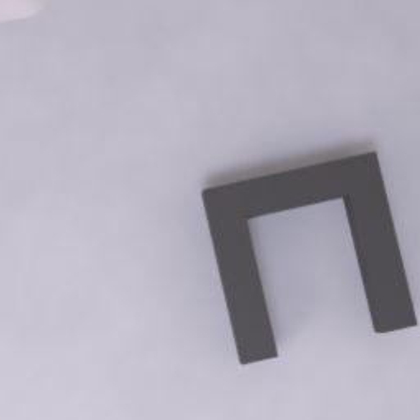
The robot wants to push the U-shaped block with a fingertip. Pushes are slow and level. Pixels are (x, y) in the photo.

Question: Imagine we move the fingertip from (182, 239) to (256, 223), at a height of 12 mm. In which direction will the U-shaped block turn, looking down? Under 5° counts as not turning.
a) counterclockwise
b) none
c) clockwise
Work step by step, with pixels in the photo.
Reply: In the photo, it goes mostly right.
The center of mass is at (303, 242).
The push's line passes above the center of mass.
Pushing right, above the center of mass, turns it clockwise.
Answer: c
